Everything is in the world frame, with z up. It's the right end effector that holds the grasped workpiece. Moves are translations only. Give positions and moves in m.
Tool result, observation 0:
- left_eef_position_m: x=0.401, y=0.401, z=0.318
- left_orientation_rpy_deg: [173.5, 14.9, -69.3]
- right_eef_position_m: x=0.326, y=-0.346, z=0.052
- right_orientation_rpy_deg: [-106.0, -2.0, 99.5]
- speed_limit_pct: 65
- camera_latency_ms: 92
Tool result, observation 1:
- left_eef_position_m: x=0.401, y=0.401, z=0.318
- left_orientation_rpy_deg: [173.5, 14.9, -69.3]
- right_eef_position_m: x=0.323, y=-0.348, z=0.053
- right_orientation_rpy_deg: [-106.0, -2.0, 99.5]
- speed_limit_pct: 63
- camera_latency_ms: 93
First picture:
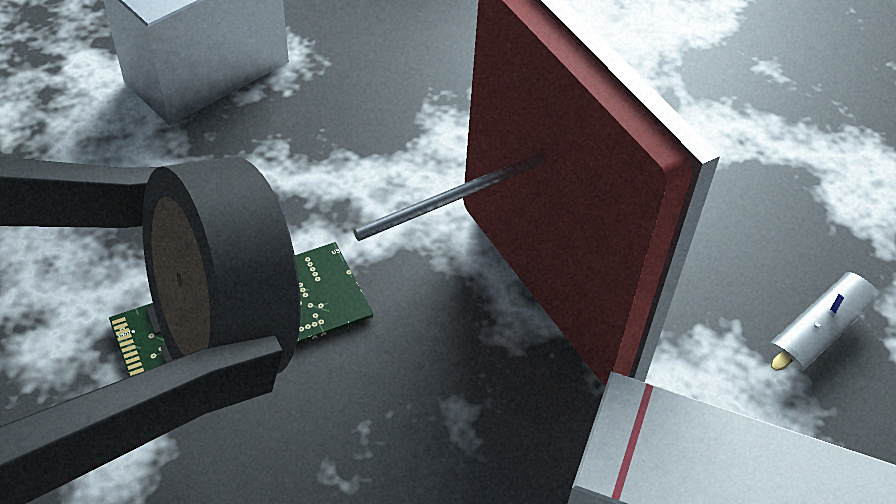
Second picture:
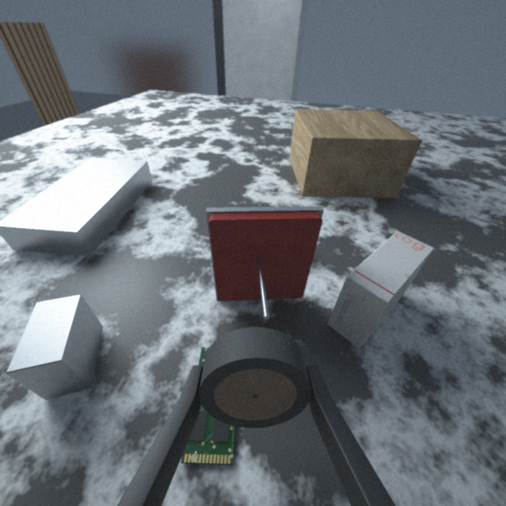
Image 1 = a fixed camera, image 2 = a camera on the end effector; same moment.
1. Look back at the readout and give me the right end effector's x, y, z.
x=0.323, y=-0.348, z=0.053
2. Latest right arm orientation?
[-106.0, -2.0, 99.5]
